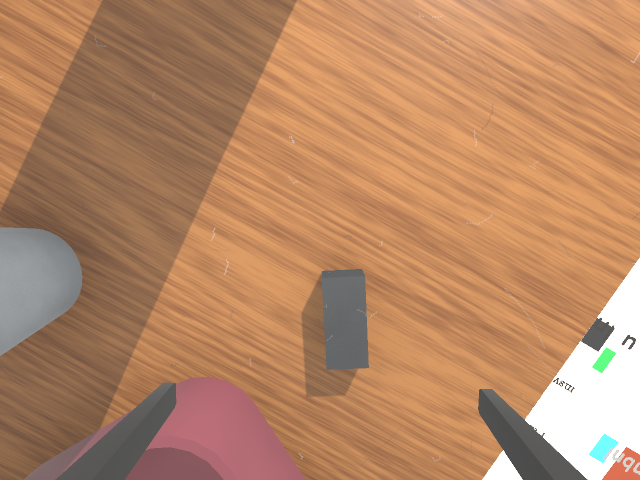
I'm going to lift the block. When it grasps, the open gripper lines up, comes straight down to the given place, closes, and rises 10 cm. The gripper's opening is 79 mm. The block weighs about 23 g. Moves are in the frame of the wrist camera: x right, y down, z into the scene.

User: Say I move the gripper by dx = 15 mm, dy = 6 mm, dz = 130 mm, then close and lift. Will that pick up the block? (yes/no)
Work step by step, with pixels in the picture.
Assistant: Open fingertips: [281, 318] and [417, 321]
Their height above the table: 7 mm
Way in: clear.
The fingers overlap it by 14 mm from their tips.
Width at the pads: 23 mm
Once gripped, the pads press on it head-on.
Weight: about 23 g
Center of mass: [344, 317], 2 mm horizontally from the middle of where it's gripped
The pads can hold that.
Answer: yes

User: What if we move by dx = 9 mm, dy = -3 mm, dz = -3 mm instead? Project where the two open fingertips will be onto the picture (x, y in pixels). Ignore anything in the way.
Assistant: [206, 384] and [517, 390]

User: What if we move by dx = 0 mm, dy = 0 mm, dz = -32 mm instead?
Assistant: [114, 458] and [548, 469]

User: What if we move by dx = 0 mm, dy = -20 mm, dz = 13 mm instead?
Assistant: [191, 309] and [461, 314]
